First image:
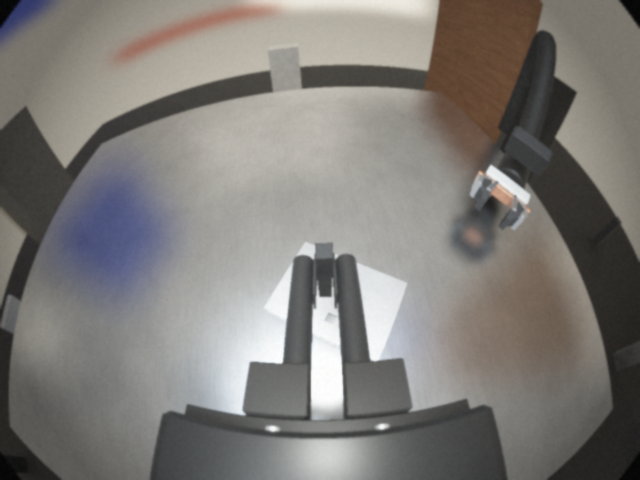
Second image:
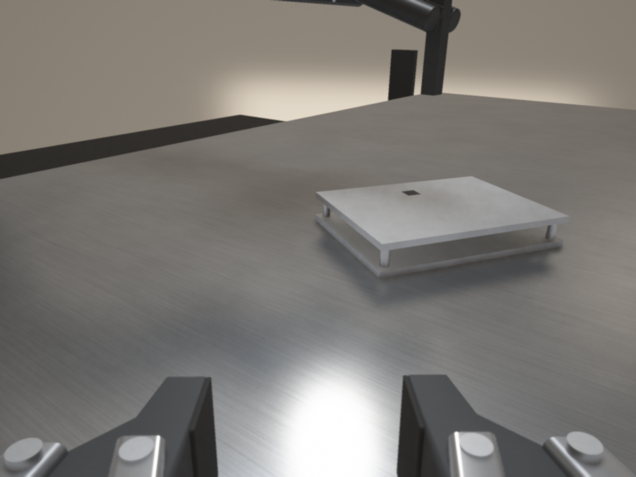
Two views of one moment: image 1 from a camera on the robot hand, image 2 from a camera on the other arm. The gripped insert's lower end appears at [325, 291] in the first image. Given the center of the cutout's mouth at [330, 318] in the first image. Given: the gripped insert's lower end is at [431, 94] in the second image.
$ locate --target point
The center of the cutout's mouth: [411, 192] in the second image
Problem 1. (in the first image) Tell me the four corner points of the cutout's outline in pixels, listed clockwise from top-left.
[328, 312], [337, 316], [333, 324], [324, 320]

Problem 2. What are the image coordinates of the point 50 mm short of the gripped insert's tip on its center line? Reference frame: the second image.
[440, 2]

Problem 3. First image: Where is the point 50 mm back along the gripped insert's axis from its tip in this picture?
[324, 259]

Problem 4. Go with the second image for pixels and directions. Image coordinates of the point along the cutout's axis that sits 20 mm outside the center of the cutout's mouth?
[414, 162]

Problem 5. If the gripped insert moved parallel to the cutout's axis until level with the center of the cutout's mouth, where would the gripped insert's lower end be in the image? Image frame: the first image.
[325, 314]

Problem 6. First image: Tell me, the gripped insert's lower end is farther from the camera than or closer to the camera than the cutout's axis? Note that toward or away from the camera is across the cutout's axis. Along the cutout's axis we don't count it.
farther

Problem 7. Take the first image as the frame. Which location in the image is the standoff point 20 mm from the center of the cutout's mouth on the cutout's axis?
[330, 312]

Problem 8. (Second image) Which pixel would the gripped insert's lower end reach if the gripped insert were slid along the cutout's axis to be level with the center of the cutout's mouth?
[420, 192]

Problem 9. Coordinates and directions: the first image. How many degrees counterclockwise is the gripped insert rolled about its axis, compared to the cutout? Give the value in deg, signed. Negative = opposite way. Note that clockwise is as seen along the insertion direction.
27
